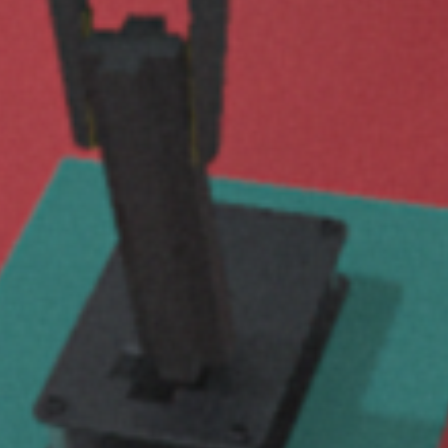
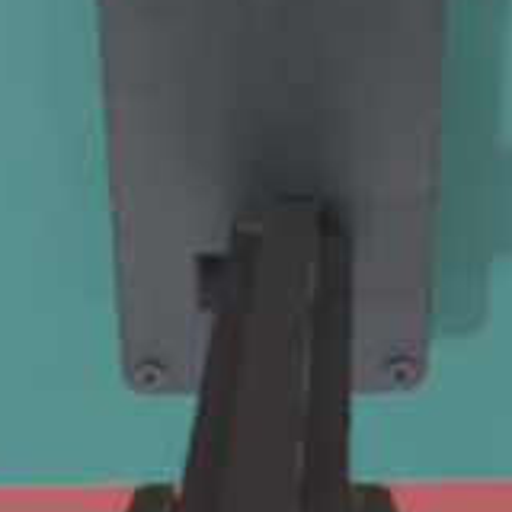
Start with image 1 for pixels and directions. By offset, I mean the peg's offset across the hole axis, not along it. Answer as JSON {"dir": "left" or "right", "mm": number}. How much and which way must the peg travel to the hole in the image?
{"dir": "left", "mm": 6.7}
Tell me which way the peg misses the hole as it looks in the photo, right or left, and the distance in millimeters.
Right, 6.7 millimeters
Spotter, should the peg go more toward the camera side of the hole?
Yes
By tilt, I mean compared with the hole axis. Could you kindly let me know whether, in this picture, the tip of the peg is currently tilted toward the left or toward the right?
The tip is tilted toward the right.
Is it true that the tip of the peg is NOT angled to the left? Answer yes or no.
yes
